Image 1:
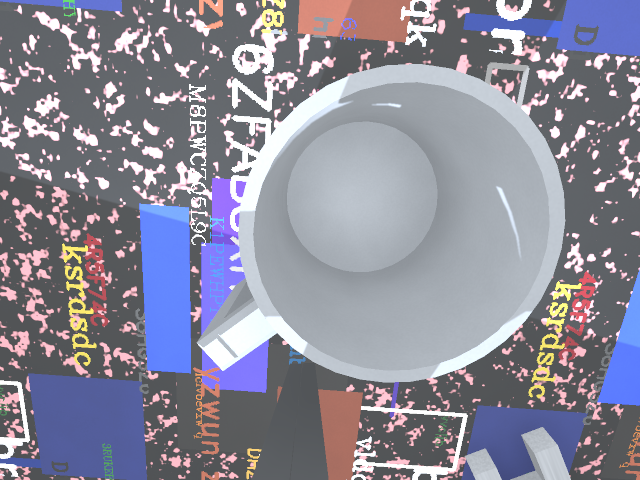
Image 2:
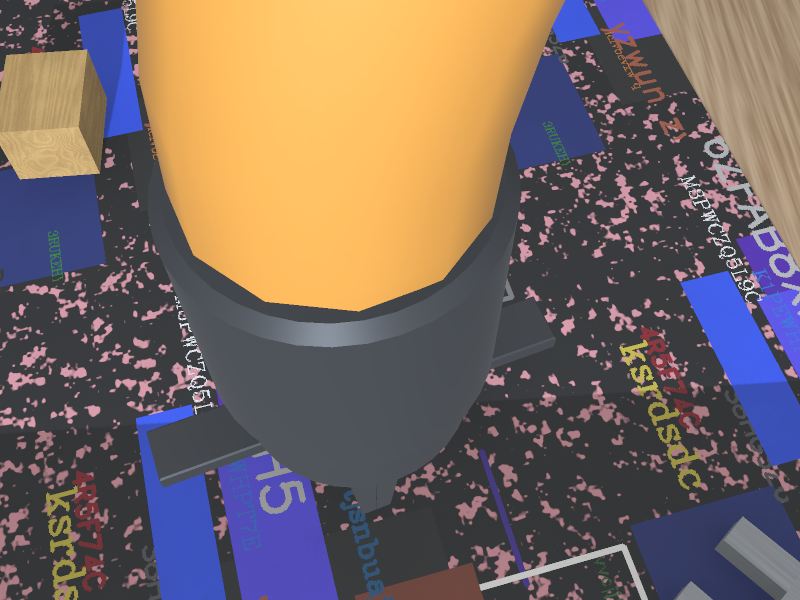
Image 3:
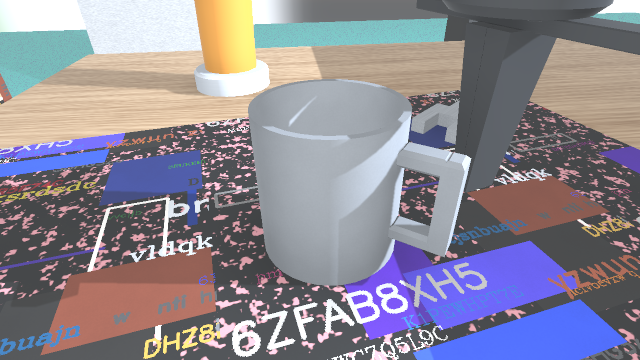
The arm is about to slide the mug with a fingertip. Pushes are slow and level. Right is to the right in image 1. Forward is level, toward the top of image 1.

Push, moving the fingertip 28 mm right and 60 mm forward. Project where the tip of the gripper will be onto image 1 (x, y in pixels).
(374, 244)

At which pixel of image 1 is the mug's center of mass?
(358, 220)

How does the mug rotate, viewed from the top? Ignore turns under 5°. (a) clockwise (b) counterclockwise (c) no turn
b

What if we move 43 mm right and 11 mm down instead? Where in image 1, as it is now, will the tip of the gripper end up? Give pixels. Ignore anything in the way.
(398, 365)

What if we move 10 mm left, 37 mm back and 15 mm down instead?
(286, 426)

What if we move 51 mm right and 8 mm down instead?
(419, 369)

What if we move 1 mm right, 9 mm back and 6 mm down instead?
(306, 389)

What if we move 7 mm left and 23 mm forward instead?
(286, 331)
